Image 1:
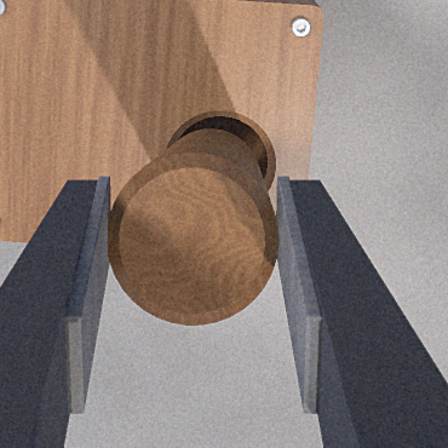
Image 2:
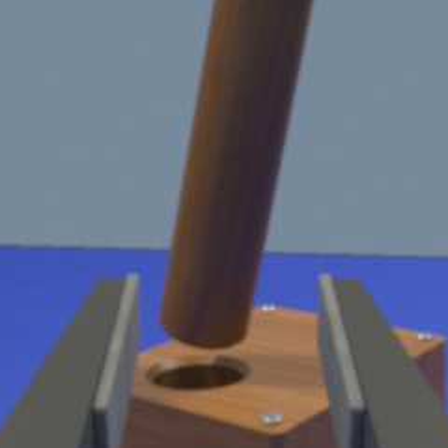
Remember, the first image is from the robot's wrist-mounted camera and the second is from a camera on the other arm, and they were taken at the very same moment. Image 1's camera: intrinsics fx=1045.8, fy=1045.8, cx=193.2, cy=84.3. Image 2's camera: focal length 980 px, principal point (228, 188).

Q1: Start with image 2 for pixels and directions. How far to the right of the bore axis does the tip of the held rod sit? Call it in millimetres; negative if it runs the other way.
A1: +1
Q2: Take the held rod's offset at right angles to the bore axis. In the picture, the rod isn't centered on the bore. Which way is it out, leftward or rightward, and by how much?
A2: Rightward, 1 mm
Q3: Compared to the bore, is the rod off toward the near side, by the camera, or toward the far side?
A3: Toward the far side, 2 mm.
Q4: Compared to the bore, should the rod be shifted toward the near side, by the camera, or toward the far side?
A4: Toward the near side, 2 mm.
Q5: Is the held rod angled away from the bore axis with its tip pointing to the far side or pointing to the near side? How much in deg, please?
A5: Far side, 7°
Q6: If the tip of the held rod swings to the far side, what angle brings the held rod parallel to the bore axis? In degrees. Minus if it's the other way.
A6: -7
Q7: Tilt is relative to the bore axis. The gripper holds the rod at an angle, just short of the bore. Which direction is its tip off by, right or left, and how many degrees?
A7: Left, 12 degrees
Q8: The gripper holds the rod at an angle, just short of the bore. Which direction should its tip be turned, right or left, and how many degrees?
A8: Right, 12 degrees
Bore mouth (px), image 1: (219, 164)
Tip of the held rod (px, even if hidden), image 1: (210, 177)
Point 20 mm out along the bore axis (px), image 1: (221, 190)
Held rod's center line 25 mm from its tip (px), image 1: (207, 186)
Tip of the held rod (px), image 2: (201, 333)
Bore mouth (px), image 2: (198, 371)
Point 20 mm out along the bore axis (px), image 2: (195, 298)
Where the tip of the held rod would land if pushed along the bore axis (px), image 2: (203, 369)
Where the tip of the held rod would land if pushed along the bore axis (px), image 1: (210, 165)
